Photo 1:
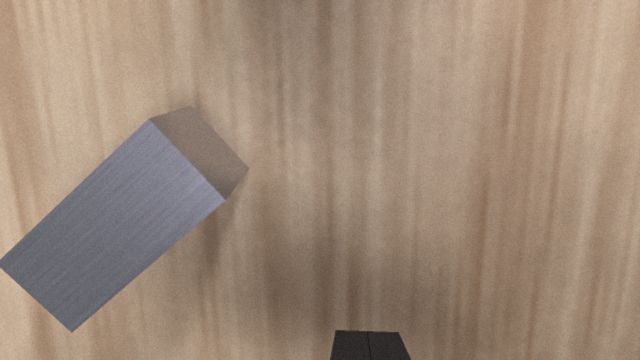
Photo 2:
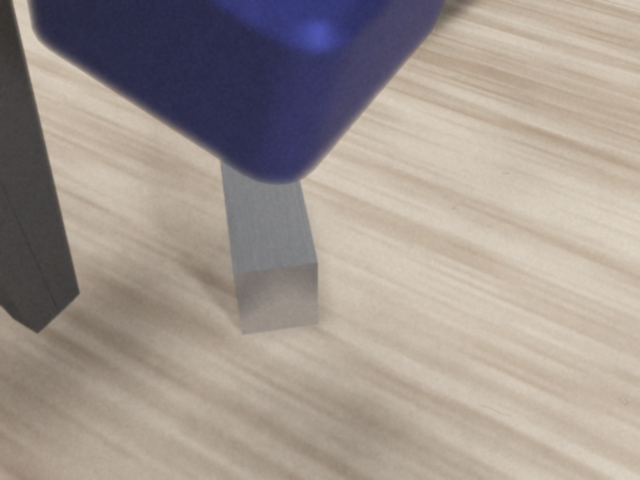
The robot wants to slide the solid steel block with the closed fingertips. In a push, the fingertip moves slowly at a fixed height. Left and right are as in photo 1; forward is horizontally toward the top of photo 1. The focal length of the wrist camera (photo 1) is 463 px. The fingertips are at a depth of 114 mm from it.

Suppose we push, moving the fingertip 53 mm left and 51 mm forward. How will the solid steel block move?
It slides, and turns counterclockwise by about 55° (seen from above).
